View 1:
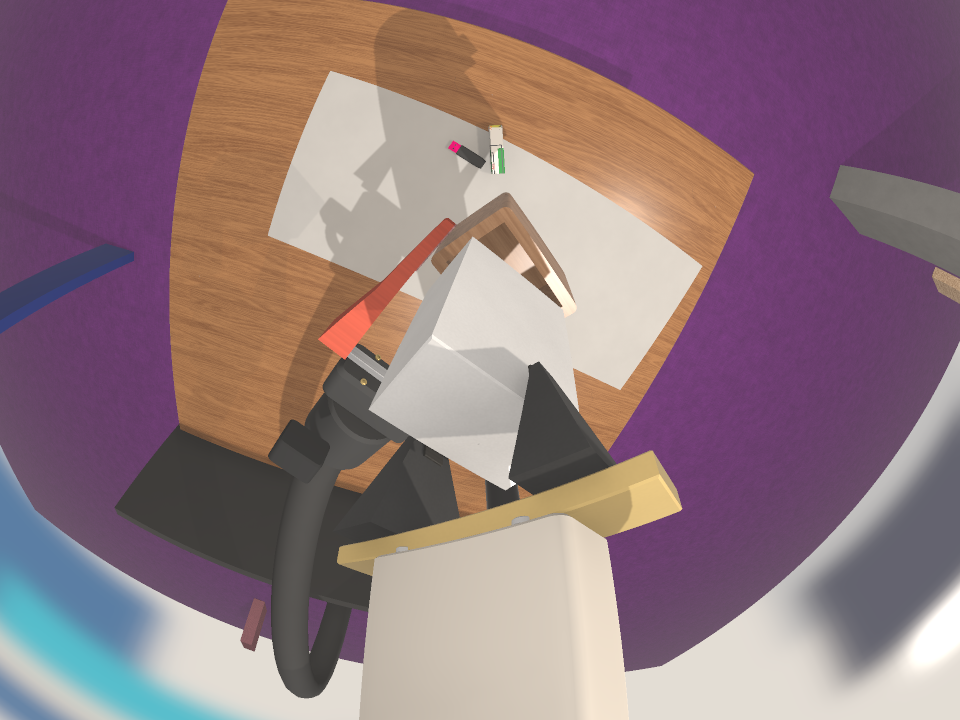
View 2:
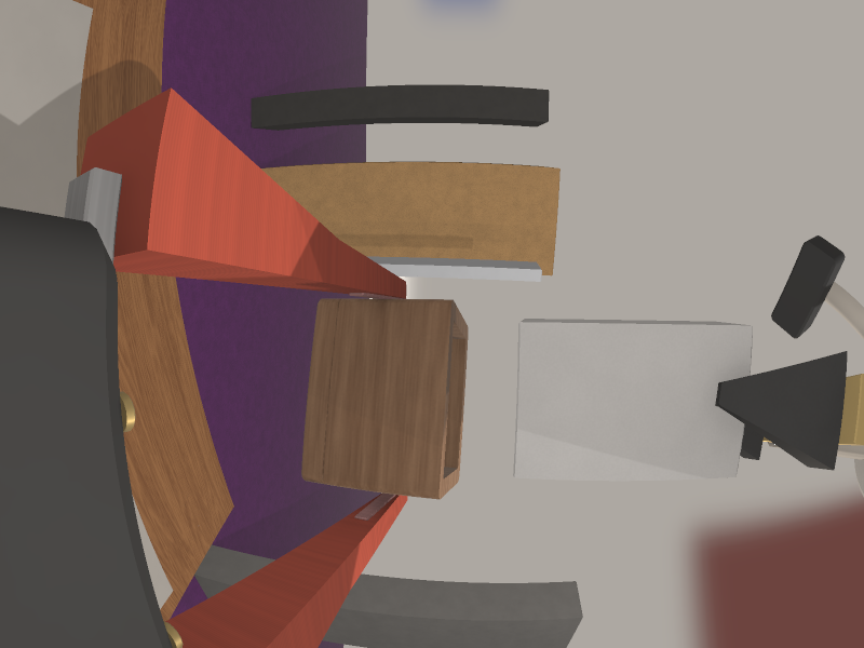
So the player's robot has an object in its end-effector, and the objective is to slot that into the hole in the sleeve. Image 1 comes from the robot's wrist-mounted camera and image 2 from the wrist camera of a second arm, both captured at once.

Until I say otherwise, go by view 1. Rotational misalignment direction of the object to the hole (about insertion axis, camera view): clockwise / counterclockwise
counterclockwise

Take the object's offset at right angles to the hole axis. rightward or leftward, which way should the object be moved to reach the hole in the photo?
rightward

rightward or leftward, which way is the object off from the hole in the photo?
leftward

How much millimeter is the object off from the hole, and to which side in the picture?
4.8 mm to the left

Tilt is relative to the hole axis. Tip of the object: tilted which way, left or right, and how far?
2.2° to the right

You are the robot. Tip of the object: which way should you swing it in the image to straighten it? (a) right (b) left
b

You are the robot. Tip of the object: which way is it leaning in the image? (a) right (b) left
a

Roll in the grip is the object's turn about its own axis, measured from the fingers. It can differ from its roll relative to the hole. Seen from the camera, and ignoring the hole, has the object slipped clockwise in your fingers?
No

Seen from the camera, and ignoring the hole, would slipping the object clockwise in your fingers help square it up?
Yes

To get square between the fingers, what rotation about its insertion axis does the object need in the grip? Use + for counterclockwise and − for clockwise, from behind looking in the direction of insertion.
-15.2°

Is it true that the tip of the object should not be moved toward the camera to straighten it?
Yes

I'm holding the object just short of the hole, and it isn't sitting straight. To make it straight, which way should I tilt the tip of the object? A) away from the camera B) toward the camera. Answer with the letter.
A

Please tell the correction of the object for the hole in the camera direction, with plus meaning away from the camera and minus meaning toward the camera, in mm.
+1.7 mm

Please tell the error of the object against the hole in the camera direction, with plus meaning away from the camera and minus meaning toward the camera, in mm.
-1.7 mm
